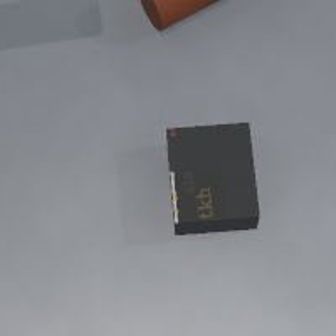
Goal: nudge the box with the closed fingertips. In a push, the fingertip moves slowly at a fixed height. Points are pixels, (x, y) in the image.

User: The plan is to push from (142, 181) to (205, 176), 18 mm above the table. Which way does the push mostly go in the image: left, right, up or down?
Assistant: right

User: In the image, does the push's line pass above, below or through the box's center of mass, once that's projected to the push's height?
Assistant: Through it

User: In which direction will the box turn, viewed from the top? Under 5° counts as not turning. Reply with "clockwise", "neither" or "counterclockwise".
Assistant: neither
